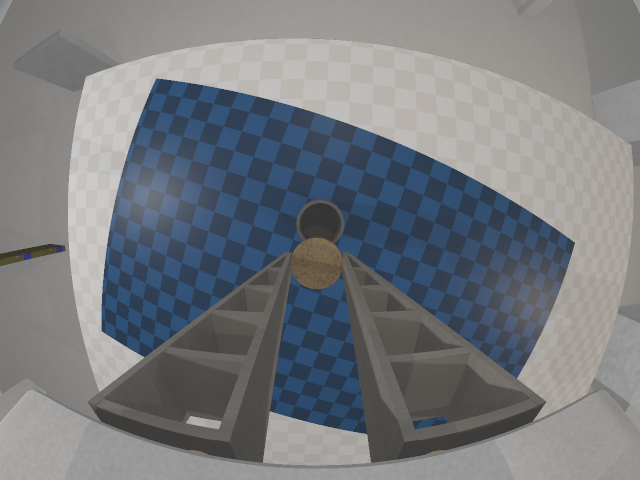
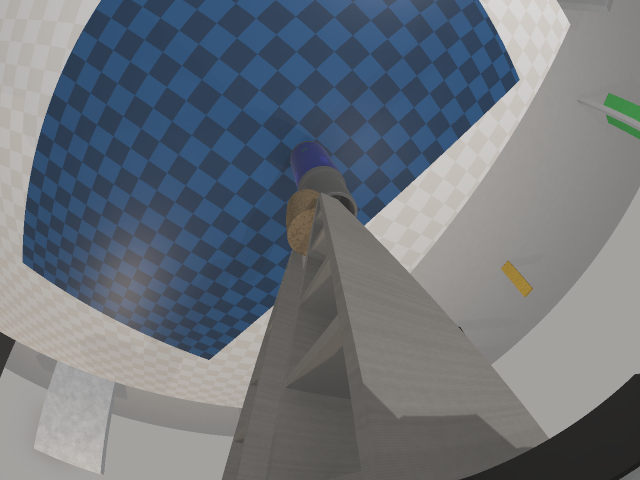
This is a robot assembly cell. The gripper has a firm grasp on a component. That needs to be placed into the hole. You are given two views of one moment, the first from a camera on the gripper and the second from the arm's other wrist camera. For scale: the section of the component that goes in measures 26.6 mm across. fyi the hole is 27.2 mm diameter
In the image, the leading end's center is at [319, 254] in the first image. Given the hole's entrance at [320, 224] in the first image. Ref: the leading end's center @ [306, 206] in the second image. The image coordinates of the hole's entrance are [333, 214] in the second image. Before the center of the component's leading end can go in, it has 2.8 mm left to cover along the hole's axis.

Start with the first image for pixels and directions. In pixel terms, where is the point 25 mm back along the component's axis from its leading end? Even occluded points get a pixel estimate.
[317, 262]

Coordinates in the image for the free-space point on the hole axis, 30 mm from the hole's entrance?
[320, 227]

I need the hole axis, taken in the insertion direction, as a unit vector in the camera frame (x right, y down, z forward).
[0.01, -0.13, 0.99]

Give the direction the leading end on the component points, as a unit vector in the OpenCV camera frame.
[0.06, -0.12, 0.99]

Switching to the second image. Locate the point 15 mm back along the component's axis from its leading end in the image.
[310, 219]

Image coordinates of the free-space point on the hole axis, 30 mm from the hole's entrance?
[346, 243]

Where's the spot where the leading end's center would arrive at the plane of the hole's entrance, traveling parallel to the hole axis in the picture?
[305, 204]

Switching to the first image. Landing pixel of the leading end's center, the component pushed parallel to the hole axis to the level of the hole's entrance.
[319, 254]

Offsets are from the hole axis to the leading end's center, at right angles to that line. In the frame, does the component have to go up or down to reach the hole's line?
It has to go up in the frame.

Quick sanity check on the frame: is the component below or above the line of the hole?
Below

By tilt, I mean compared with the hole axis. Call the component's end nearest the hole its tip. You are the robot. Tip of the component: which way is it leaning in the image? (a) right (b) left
a
